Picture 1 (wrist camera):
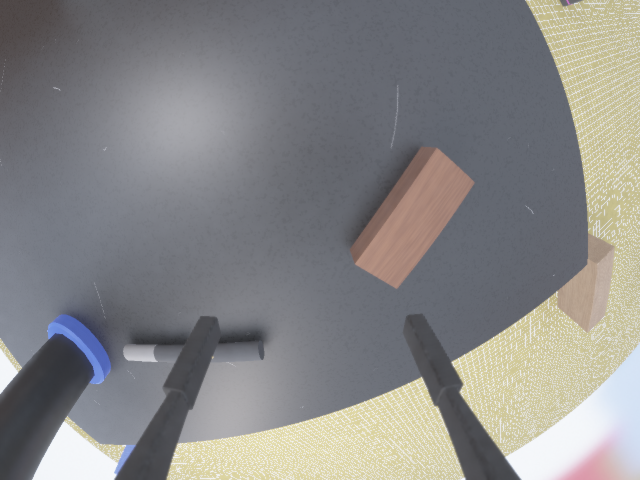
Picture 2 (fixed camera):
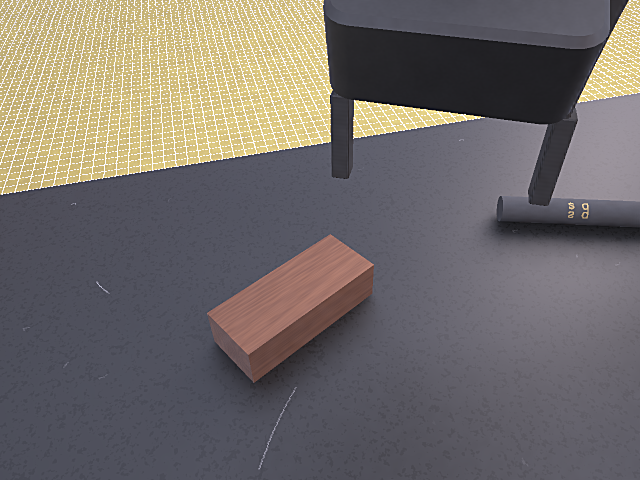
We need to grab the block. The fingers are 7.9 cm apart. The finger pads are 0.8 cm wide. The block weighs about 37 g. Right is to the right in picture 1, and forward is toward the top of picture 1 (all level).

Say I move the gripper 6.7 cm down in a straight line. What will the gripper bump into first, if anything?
The block
